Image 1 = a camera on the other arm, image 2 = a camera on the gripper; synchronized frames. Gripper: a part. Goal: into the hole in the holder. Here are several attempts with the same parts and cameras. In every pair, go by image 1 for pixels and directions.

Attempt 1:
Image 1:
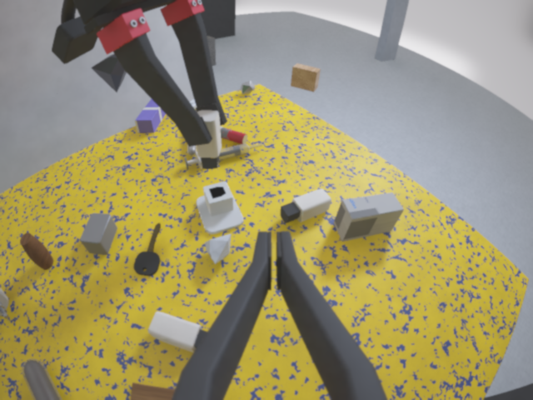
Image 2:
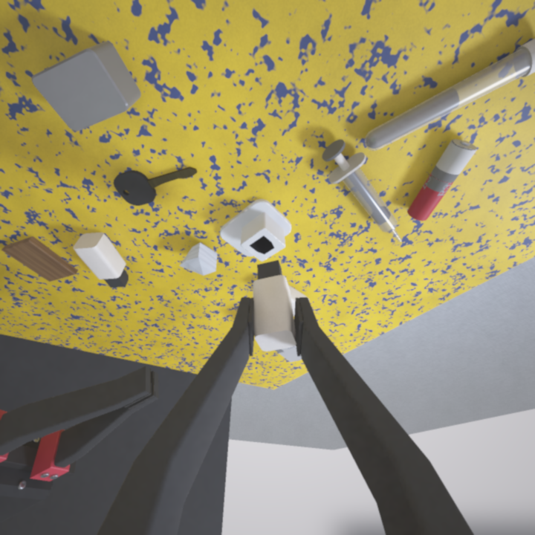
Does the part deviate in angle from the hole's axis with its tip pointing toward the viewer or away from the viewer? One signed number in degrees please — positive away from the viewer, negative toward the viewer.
-3

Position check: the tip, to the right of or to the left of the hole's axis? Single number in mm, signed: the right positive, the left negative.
-3

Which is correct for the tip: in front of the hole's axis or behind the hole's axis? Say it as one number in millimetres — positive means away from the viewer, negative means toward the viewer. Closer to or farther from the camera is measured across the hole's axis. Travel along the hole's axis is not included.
+7

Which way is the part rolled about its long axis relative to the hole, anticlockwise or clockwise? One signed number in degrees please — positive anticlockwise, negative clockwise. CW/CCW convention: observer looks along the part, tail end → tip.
-26

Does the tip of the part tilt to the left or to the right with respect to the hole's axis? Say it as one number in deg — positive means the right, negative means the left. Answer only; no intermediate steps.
+1
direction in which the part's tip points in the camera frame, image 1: [-0.03, 0.71, 0.70]

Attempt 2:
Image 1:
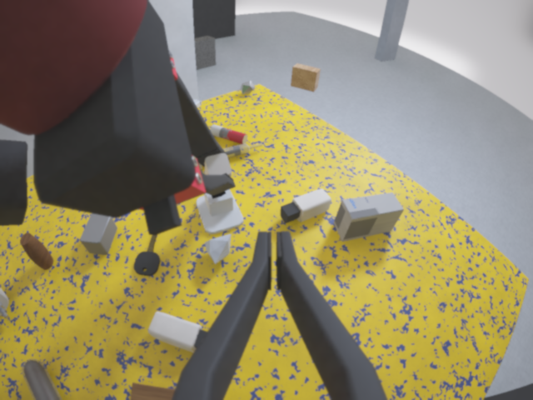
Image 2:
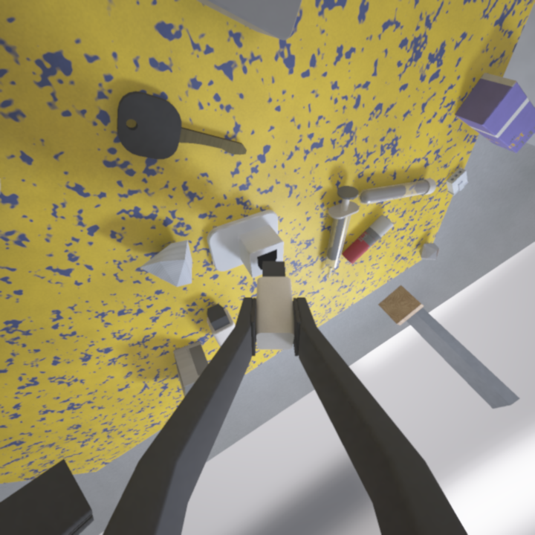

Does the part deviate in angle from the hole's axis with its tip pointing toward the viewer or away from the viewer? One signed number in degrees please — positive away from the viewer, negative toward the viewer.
+28

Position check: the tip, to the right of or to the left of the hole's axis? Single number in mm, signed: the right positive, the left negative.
0

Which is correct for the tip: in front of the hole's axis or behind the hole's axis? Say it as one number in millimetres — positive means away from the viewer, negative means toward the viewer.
0

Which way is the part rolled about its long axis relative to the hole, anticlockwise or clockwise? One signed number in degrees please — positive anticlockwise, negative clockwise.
-2

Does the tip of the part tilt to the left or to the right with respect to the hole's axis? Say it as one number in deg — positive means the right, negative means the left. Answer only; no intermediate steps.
-3
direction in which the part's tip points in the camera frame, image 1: [-0.19, 0.27, 0.94]

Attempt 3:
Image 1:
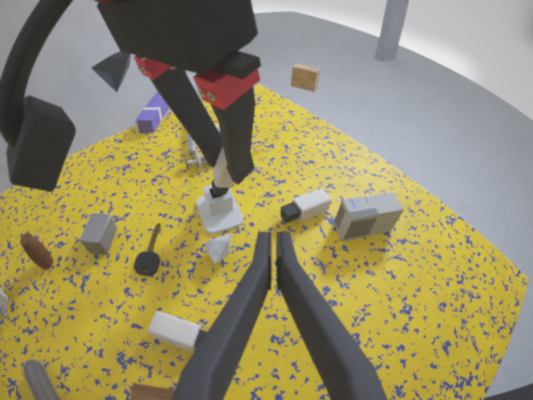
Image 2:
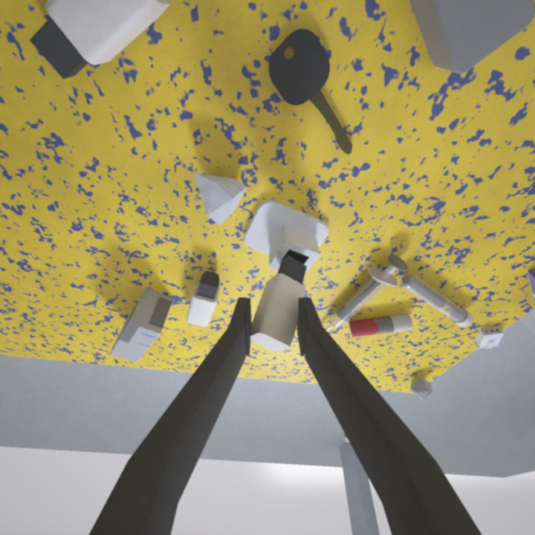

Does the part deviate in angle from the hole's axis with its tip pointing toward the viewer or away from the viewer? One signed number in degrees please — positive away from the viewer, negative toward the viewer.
+5

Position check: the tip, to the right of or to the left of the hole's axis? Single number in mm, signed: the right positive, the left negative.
+1

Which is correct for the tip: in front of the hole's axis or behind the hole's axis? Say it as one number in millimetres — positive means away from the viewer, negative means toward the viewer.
0

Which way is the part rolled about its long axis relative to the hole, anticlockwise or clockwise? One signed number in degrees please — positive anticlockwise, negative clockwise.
-5

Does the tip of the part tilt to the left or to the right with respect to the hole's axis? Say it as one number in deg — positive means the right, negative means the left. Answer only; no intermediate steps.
-19
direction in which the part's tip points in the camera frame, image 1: [-0.39, 0.61, 0.69]

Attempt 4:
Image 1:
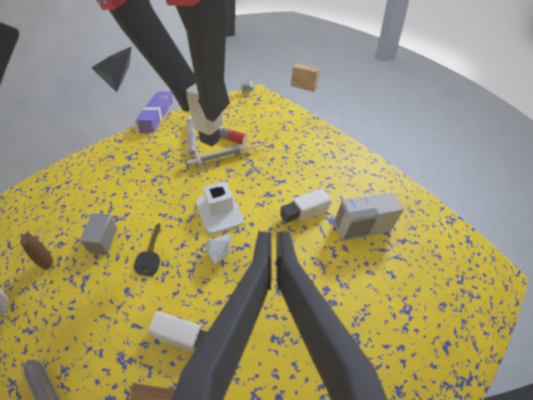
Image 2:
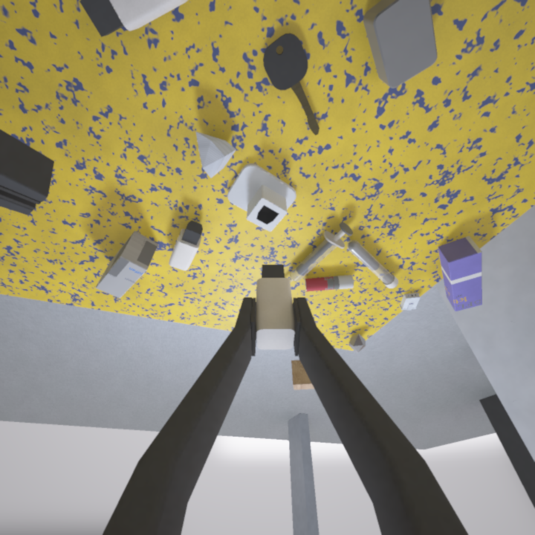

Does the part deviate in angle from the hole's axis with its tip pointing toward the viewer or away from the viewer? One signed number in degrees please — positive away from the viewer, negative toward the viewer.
+4

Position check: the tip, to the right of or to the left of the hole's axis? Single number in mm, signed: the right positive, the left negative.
-1

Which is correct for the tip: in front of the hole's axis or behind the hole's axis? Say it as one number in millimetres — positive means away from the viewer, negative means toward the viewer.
+5

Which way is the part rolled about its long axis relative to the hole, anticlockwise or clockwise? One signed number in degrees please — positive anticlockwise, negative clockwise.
+34

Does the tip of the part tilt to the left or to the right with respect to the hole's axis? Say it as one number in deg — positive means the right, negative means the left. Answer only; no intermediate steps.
+5
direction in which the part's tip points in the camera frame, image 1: [0.01, 0.62, 0.78]

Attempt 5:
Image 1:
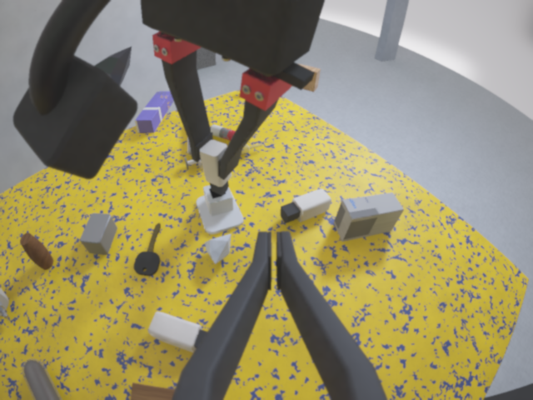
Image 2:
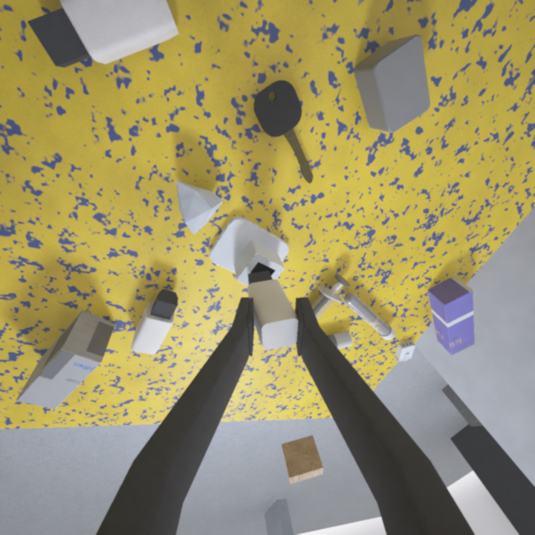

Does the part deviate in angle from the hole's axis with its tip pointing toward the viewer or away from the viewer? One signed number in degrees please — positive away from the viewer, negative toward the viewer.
+2

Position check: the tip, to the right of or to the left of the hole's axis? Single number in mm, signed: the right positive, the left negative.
+3

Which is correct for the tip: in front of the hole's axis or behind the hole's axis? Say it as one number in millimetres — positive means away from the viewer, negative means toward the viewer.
+1

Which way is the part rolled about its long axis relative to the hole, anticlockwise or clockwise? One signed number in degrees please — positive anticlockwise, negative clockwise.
+37

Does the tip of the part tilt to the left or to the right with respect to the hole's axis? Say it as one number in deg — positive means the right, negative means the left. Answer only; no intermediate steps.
+4
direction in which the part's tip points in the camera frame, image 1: [0.01, 0.65, 0.76]
